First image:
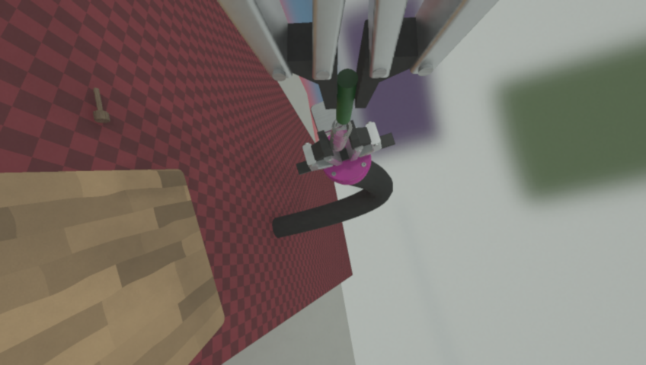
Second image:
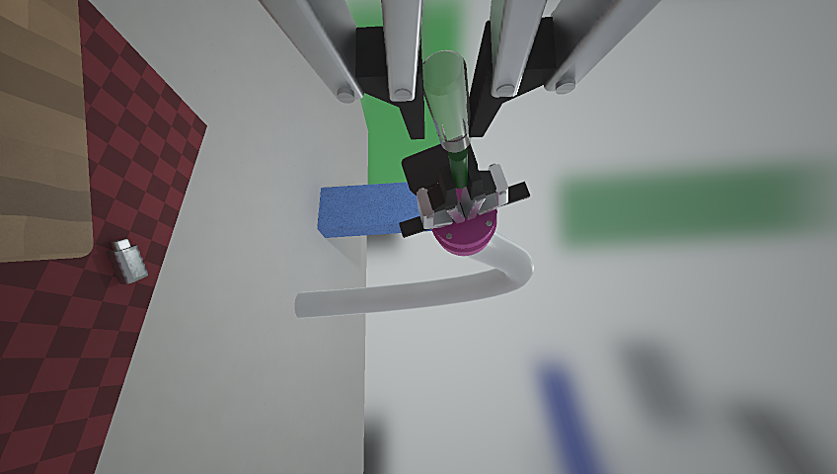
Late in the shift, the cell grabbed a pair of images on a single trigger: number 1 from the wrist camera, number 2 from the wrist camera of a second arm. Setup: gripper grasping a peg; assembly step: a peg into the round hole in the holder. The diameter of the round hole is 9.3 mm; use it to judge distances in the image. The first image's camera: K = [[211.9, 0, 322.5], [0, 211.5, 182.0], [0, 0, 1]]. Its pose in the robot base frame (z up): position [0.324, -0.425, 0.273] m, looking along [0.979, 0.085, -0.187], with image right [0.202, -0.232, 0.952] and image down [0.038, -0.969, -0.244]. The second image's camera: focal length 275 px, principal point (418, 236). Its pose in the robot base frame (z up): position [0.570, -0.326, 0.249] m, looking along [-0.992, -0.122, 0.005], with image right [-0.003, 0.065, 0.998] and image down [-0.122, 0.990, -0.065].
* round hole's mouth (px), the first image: (342, 127)
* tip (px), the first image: (343, 117)
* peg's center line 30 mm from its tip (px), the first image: (346, 90)
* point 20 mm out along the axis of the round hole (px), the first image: (345, 114)
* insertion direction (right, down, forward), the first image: [-0.02, 0.09, 1.00]
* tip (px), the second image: (458, 152)
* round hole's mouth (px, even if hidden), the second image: (455, 136)
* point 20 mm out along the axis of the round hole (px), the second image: (459, 155)
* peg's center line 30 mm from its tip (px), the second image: (459, 176)
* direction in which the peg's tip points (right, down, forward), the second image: [-0.17, -0.15, -0.97]
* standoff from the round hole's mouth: 12.3 mm
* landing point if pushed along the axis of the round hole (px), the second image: (455, 140)
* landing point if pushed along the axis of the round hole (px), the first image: (341, 125)
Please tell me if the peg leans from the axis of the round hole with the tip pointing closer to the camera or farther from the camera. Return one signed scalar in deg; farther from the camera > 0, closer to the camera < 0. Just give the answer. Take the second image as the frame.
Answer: 2
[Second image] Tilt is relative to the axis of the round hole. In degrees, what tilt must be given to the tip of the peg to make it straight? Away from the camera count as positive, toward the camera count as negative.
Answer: -2°
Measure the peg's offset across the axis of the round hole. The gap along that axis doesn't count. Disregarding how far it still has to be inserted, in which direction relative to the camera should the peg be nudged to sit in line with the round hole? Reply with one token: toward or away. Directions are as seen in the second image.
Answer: away
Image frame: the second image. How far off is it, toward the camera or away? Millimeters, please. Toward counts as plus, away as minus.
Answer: +1.4 mm
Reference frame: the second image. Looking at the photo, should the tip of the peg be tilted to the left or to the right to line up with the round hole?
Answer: To the left.
